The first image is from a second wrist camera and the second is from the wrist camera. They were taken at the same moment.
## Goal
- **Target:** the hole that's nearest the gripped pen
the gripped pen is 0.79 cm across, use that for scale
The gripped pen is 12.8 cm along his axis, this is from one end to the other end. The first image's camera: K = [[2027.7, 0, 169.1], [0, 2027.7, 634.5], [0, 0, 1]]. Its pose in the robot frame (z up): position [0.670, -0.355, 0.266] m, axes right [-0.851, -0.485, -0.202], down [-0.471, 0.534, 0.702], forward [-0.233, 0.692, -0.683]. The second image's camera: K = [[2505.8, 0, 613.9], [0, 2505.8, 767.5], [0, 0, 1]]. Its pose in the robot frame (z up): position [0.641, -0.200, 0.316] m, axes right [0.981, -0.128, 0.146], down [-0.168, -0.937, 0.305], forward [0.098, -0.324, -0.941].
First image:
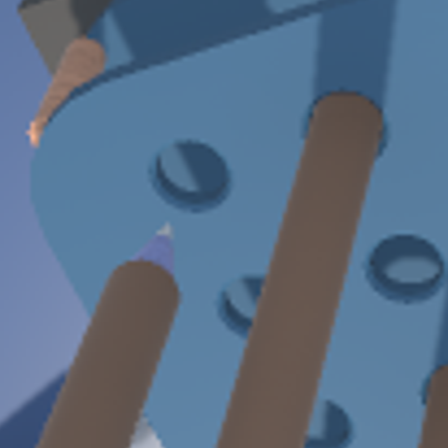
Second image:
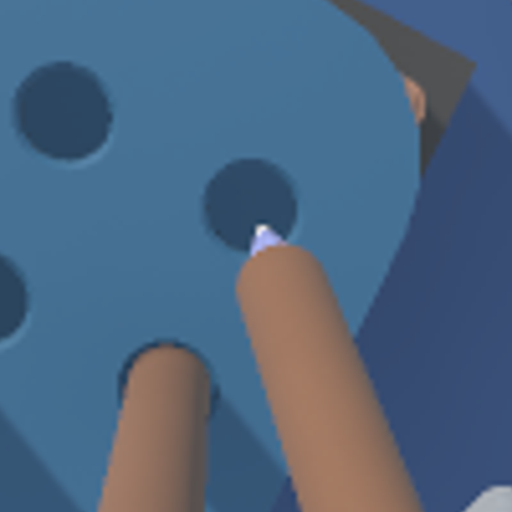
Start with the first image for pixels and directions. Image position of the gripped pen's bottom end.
(168,228)
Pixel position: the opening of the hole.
(190,175)
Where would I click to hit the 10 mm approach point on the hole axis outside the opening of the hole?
(173,225)
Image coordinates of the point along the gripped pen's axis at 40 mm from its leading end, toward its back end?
(103,395)
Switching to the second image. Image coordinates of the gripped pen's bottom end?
(261,229)
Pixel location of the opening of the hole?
(253,211)
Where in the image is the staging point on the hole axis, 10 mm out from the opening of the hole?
(254,221)
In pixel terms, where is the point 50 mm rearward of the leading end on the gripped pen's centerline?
(330,424)
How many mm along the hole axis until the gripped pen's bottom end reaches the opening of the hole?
12 mm
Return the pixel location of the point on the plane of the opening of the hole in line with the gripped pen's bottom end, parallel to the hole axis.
(260,216)
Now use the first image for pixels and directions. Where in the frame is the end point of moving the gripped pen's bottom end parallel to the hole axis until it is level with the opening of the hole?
(189,169)
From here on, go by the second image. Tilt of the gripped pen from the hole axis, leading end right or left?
Left
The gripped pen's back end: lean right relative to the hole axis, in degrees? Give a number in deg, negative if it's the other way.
+5
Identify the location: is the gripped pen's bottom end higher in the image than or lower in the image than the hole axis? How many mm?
Lower, 1 mm
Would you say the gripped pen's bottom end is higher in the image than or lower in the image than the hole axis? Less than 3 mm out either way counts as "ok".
ok
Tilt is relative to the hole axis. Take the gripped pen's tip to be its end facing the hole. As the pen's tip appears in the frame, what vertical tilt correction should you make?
Tip tilted down
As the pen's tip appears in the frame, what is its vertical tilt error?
Tip tilted up
